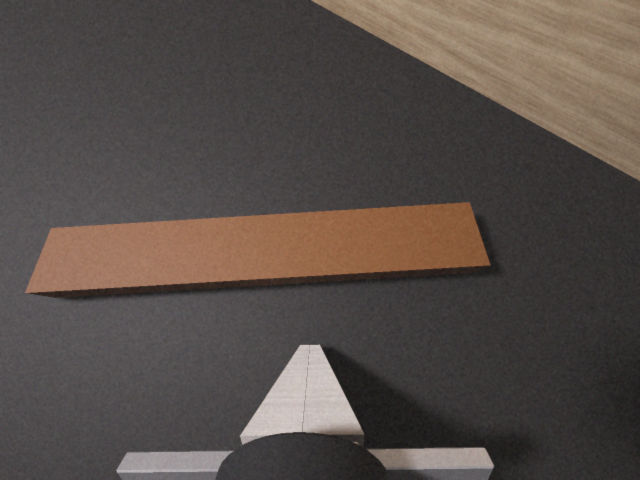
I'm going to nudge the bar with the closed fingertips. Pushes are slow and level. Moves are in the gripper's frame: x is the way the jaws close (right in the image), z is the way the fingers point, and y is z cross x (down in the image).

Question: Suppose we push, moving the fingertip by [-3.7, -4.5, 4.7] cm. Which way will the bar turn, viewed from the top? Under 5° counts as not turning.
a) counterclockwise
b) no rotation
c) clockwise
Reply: b

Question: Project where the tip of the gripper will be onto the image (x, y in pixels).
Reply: [253, 242]

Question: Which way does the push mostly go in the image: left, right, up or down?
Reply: up

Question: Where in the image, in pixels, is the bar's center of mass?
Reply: [261, 250]

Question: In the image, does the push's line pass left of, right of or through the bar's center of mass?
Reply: Through it
